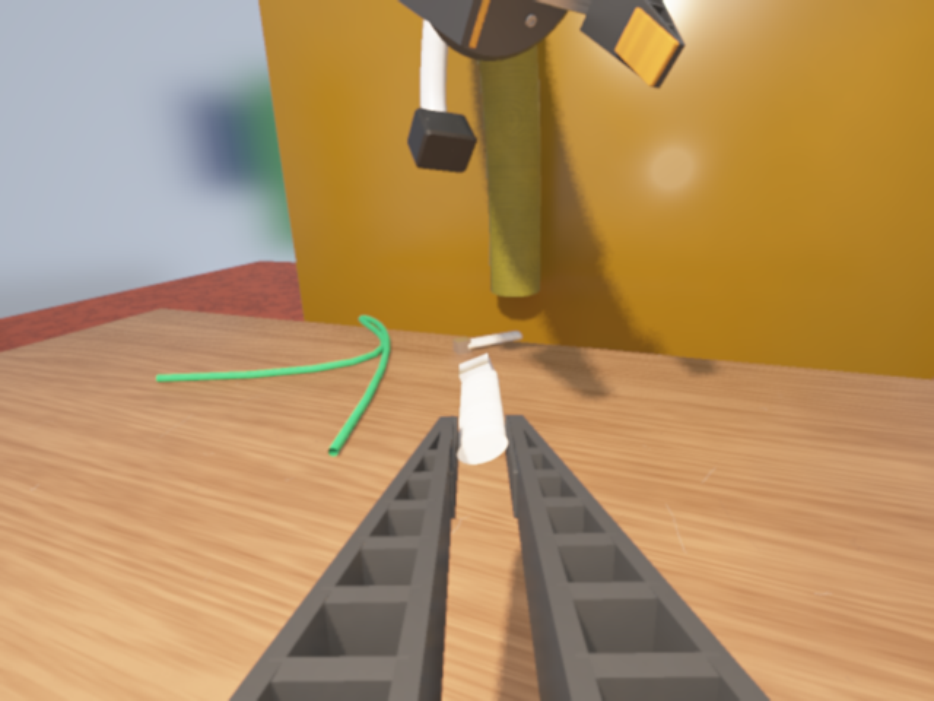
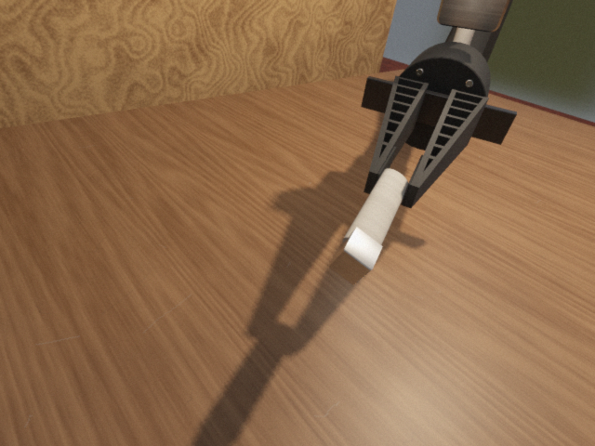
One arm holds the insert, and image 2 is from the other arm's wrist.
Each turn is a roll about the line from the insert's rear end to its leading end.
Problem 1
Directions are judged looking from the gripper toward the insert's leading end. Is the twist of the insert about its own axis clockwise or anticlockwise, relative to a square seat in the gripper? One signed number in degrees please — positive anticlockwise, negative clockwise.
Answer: 21
